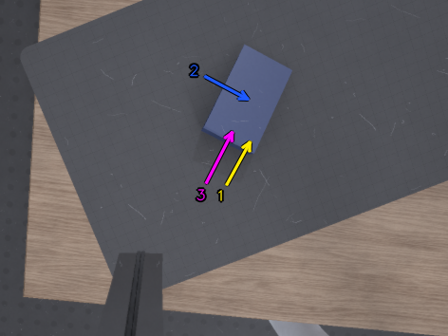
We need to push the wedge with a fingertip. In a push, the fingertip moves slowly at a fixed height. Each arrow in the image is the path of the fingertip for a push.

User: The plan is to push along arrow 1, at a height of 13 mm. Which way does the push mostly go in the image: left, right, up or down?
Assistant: up

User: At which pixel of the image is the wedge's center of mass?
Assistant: (242, 110)

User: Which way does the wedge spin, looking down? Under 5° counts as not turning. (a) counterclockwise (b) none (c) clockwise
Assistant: a
